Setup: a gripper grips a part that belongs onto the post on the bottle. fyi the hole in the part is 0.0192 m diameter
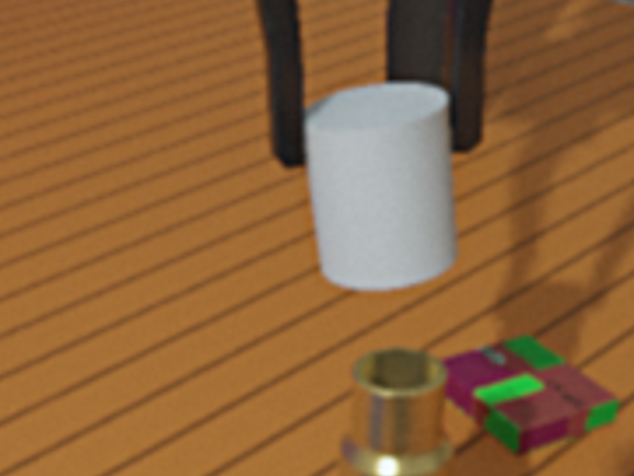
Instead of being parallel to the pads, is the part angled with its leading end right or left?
right
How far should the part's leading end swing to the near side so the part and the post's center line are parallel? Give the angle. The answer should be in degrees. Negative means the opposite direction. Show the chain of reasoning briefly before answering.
Leading end at (389, 260)
20 mm back along its center line: (377, 147)
If it were straight, that would be at (393, 148)
The difference has a component of 1.6 px to the far side
At about 2.2 px/mm, that's 1.6 / 2.2 = 0.7 mm
Its upper end leans asin(0.7 / 20) = 2° that way, so its leading end points to the near side
Final answer: -2
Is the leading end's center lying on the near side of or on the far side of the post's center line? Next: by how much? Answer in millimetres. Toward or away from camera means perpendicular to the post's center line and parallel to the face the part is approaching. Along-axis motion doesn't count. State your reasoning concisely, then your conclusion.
Leading end at (389, 260), post at (399, 369)
Gap along the axis ≈ 22.1 mm
Pushed straight on, it lands at (386, 370)
Its miss has a component of 1.6 px to the near side
Scale that way ≈ 2.73 px/mm
Offset = 1.6 / 2.73 = 0.6 mm
Final answer: 0.6 mm to the near side
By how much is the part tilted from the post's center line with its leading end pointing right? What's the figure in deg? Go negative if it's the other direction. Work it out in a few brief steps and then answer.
Leading end at (389, 260)
20 mm back along its center line: (377, 147)
If it were straight, that would be at (393, 148)
The difference has a component of 15.7 px left
At about 6.06 px/mm, that's 15.7 / 6.06 = 2.6 mm
Its upper end leans asin(2.6 / 20) = 7° that way, so its leading end points right
Final answer: +7
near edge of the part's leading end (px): (388, 289)
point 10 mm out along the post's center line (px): (400, 321)
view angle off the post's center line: 60°
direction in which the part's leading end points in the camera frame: [0.13, 0.81, 0.57]
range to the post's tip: 22.8 cm
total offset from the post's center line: 2.4 mm
